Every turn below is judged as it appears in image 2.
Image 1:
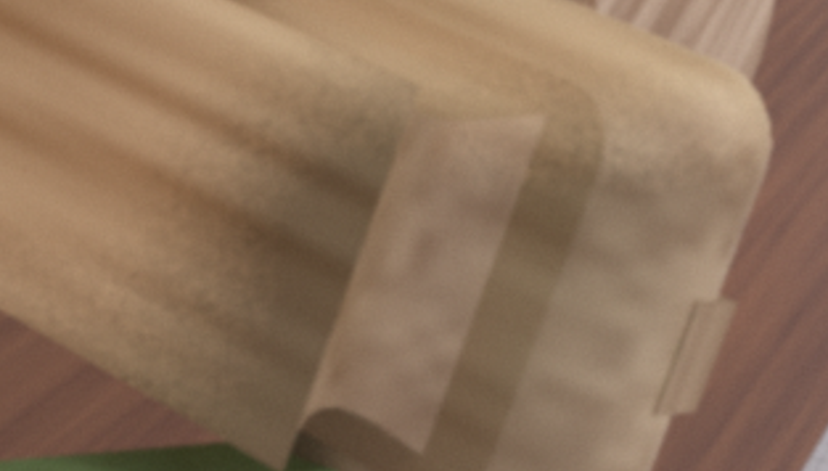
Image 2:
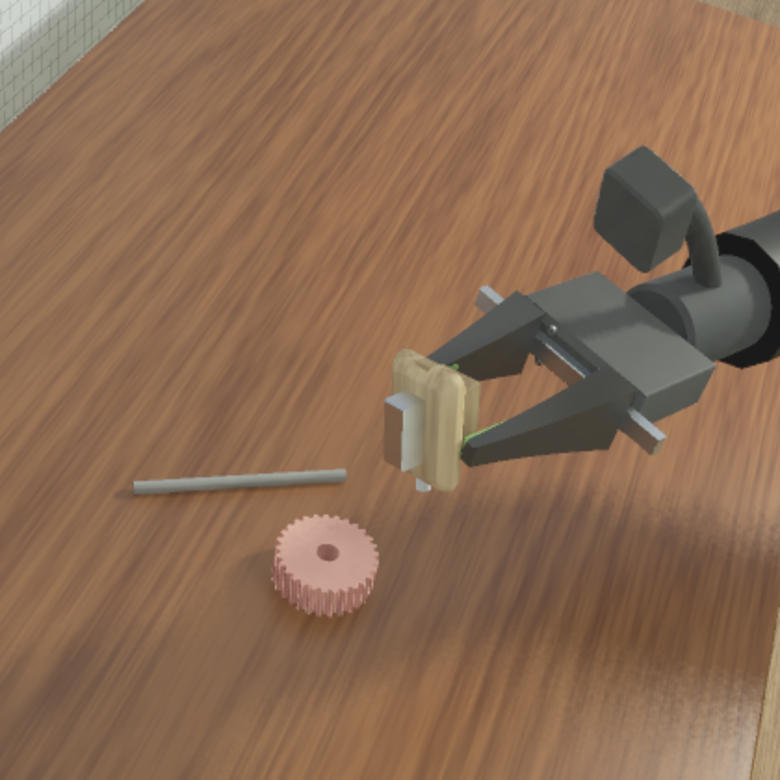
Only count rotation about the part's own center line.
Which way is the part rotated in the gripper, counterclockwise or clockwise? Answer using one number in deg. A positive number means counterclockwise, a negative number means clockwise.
16

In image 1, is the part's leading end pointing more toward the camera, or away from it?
Away
